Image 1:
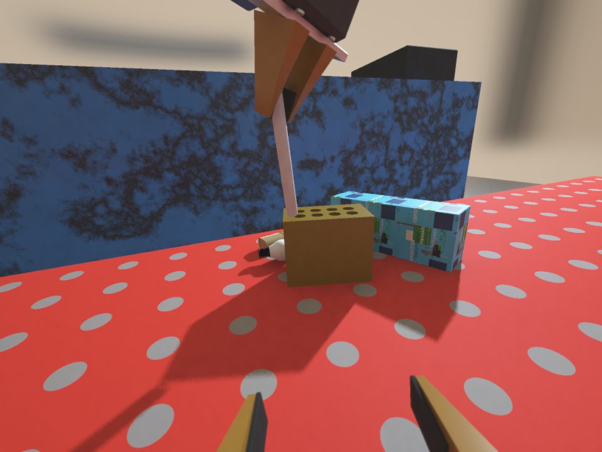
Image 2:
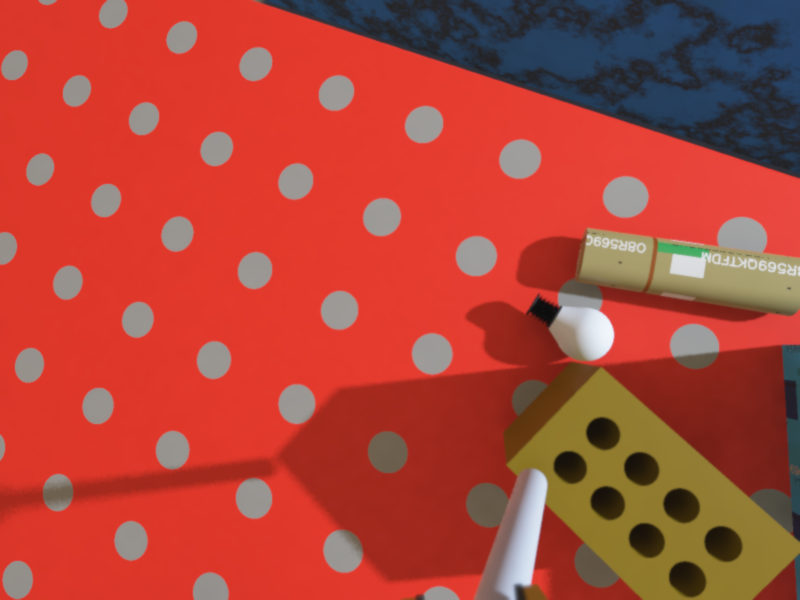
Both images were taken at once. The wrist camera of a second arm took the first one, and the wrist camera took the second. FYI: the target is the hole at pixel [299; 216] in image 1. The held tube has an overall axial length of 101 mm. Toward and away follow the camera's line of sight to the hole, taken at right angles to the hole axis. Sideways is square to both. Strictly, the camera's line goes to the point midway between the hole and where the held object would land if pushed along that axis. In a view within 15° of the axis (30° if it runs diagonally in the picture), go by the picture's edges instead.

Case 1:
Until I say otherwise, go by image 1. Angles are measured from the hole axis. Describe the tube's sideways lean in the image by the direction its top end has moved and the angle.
Left, 4°
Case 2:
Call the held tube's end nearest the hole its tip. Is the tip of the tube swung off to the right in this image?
Yes.
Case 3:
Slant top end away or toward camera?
away
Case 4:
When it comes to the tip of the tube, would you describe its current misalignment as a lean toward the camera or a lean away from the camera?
Away
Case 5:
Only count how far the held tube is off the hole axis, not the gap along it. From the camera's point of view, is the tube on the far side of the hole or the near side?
The near side
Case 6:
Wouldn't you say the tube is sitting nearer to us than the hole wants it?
Yes
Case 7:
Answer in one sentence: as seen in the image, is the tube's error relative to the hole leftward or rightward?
Its error is leftward.
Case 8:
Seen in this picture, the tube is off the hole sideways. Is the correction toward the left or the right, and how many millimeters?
Toward the right, 6 mm
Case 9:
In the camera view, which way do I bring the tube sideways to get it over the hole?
To the right
